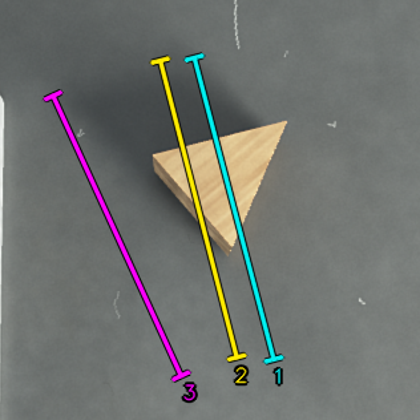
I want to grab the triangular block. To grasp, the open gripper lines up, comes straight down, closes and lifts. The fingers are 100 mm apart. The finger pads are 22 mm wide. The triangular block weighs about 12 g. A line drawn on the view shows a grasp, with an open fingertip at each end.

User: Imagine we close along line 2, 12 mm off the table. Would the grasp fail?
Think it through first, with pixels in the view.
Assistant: Open fingertips: (160, 60) and (236, 357)
Way in: clear.
The fingers overlap it by 14 mm from their tips.
Width at the pads: 33 mm
Once gripped, the pads press on it head-on.
Weight: about 12 g
Center of mass: (222, 181), 9 mm horizontally from the middle of where it's gripped
The pads can hold that.
Answer: No.
